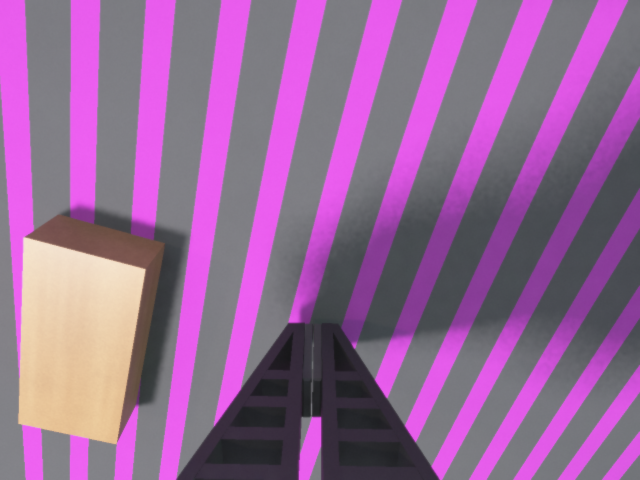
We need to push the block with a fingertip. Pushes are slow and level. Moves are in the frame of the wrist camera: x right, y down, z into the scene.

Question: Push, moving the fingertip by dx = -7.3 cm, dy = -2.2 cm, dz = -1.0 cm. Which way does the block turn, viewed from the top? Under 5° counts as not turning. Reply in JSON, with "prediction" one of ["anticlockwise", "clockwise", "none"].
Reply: {"prediction": "anticlockwise"}

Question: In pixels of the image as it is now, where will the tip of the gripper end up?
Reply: (44, 267)

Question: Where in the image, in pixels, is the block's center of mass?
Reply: (89, 336)
